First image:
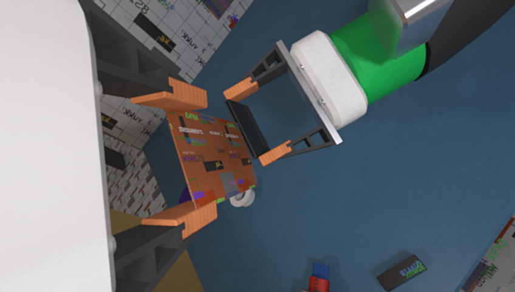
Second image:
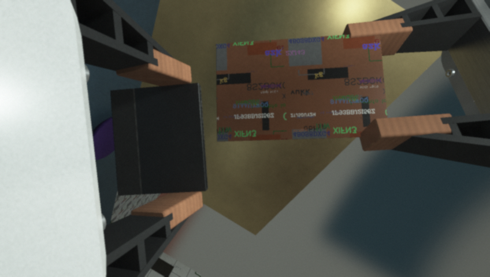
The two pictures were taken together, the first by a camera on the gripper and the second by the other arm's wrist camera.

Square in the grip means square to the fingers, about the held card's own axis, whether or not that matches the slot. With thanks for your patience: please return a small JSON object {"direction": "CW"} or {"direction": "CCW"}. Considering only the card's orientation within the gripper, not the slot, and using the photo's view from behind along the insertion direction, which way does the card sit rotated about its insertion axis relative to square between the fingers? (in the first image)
{"direction": "CCW"}

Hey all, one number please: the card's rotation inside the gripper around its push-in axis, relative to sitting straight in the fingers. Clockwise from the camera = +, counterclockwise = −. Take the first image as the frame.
-16°

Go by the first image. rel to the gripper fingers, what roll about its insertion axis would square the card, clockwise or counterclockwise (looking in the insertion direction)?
clockwise

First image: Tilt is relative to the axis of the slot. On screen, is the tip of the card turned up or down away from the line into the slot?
down

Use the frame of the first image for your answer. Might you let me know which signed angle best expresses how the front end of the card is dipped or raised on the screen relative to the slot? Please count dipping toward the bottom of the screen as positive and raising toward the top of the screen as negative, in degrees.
+2°

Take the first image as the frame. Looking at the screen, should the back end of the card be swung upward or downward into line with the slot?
downward

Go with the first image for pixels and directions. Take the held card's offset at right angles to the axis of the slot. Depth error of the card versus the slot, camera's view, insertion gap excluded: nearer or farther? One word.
nearer

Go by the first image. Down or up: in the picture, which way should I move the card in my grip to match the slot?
up

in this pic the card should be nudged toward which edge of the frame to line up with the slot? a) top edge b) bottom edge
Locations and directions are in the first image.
a

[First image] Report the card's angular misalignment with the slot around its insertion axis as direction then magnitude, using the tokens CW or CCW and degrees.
CW 7
